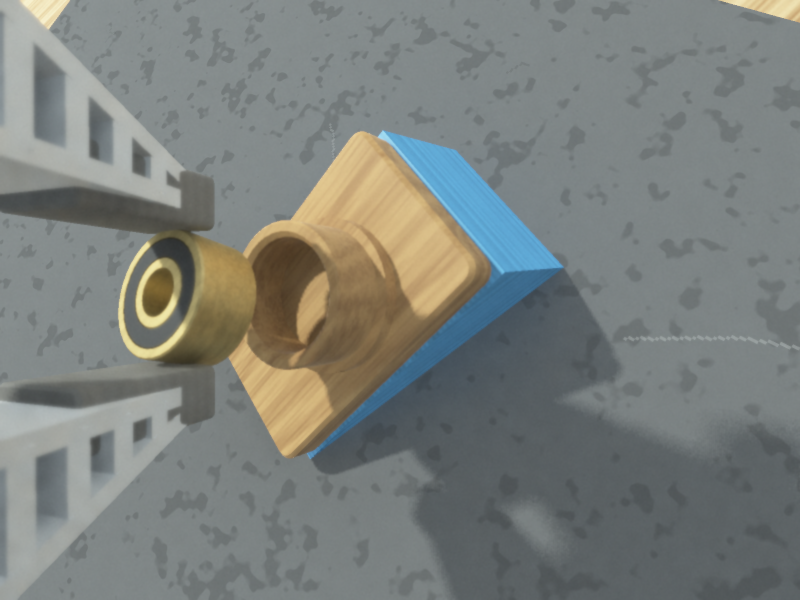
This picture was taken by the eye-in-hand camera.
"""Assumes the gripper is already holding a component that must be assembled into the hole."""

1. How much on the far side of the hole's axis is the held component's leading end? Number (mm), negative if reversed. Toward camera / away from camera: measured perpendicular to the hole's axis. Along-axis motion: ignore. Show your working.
Leading end at (212, 305), hole at (281, 295)
Gap along the axis ≈ 11.7 mm
Pushed straight in, it lands at (263, 305)
Its miss has a component of 17.8 px to the far side
Scale that way ≈ 3.65 px/mm
Offset = 17.8 / 3.65 = 4.9 mm
Answer: 4.9
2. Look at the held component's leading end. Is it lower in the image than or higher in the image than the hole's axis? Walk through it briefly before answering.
Leading end at (212, 305), hole at (281, 295)
Gap along the axis ≈ 11.7 mm
Pushed straight in, it lands at (263, 305)
Its miss has a component of 9.7 px toward the bottom of the picture
Scale that way ≈ 5.25 px/mm
Offset = 9.7 / 5.25 = 1.8 mm
Answer: lower
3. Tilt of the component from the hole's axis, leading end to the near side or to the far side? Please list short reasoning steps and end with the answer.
If it were straight, the component would be seen about 54° from end-on
It's seen about 53° from end-on
Its rear end leans 54 - 53 = 1° to the near side, so its leading end points to the far side
Answer: far side
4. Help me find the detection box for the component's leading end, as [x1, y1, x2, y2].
[173, 247, 255, 367]
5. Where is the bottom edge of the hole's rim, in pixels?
(281, 354)
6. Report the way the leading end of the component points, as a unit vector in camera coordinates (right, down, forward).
[0.53, 0.21, 0.82]
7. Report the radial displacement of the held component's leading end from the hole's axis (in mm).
5.2
